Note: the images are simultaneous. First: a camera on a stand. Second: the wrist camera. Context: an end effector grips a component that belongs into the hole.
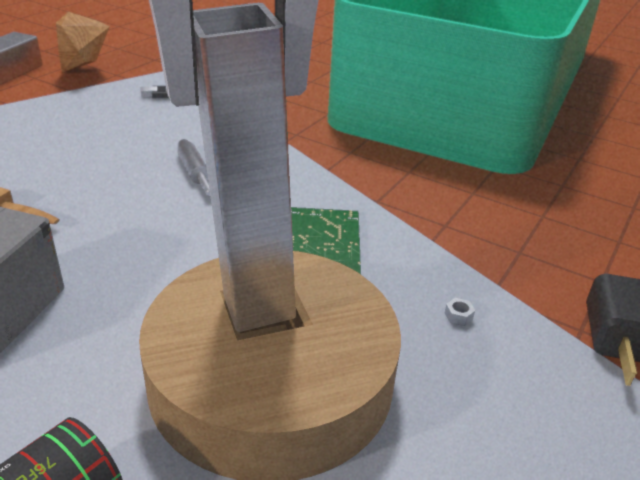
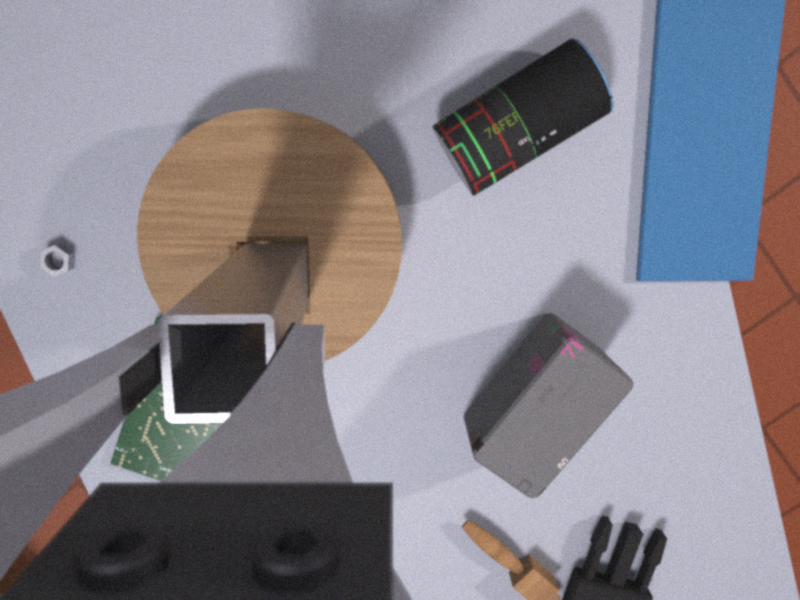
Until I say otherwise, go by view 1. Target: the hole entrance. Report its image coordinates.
(265, 307)
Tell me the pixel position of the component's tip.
(259, 304)
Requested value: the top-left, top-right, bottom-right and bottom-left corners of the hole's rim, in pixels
(226, 293), (286, 282), (305, 322), (241, 335)
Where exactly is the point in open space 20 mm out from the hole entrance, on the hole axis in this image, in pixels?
(265, 259)
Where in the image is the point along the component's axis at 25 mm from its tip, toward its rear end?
(253, 244)
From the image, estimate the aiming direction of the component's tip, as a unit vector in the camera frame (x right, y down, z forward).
[0.01, 0.79, 0.61]
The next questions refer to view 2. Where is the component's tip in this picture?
(275, 275)
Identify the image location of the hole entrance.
(269, 275)
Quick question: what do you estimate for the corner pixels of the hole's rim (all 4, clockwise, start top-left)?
(234, 242), (302, 242), (304, 308), (238, 308)
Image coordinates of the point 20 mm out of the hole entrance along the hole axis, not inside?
(257, 288)
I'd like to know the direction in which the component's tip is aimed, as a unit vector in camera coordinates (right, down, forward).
[-0.07, -0.22, 0.97]
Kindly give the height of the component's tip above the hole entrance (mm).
2.2
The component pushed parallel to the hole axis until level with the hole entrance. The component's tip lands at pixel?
(276, 273)
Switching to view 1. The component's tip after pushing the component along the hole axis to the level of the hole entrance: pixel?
(259, 309)
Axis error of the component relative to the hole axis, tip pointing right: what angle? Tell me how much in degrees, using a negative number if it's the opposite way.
4
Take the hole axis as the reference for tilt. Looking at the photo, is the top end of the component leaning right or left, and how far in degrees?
Left, 4°
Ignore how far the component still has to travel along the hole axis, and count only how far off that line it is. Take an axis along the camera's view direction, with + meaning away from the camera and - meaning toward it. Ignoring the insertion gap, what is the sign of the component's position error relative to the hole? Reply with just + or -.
-
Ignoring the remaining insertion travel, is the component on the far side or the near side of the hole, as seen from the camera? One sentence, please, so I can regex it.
It is on the near side.
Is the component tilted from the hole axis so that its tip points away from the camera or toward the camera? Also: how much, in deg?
2° away
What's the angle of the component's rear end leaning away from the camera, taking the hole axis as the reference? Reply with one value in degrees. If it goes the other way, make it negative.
-2
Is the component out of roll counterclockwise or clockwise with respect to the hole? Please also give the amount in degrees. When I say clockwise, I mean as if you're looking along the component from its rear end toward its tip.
0°
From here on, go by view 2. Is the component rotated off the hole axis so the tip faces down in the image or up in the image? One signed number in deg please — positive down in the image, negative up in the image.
1
